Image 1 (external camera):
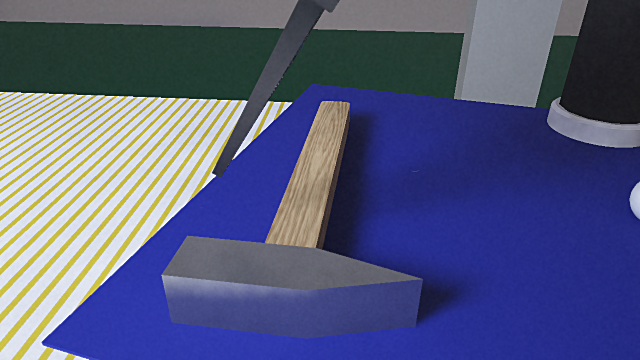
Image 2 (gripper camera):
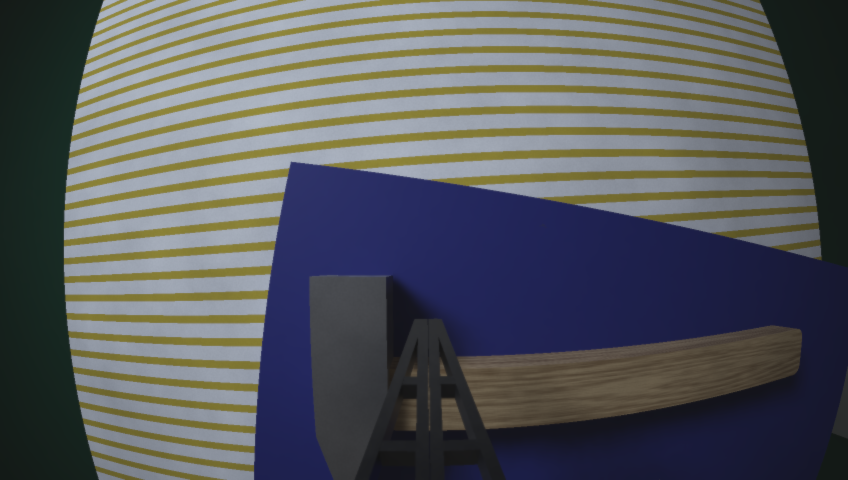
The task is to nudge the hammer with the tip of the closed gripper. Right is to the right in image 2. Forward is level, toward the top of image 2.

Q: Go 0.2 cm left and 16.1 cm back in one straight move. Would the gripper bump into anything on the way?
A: No
